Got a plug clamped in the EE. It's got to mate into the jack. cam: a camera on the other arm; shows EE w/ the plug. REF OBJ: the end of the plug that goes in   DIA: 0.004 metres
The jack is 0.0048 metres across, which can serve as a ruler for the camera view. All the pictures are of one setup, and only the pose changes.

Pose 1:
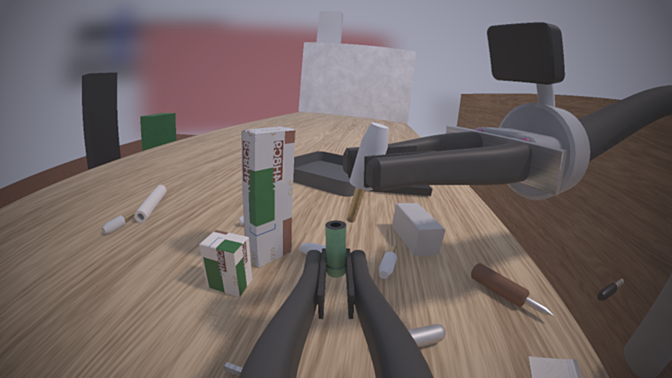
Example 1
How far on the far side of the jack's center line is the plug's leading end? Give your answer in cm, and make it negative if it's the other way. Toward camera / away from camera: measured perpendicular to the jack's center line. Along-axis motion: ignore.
0.27

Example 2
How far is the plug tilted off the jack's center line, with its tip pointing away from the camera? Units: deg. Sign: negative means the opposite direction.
6

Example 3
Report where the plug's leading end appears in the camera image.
(350,221)

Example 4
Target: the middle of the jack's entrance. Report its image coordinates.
(335,224)

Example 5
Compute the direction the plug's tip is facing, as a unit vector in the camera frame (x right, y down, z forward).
[-0.24, 0.88, 0.41]

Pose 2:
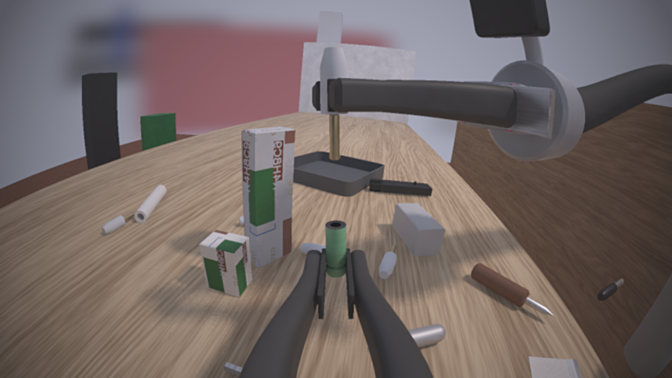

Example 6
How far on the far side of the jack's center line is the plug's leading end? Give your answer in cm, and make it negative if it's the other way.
0.00

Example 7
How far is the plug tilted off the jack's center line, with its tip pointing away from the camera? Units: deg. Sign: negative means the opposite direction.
0

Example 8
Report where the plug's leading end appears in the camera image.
(334,159)

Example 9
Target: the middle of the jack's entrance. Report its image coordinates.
(335,224)

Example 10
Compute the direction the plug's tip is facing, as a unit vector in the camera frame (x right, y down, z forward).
[0.01, 0.95, 0.32]

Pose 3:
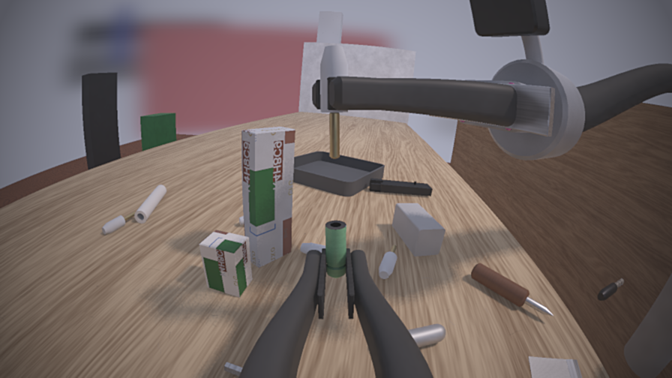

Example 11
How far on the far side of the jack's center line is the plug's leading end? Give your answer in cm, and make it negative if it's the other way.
0.02

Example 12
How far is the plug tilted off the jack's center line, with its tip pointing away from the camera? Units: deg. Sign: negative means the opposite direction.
0

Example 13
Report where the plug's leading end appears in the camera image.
(334,157)

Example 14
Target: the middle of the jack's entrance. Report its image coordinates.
(335,224)

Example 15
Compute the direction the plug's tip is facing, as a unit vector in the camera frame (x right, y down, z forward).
[0.01, 0.95, 0.32]
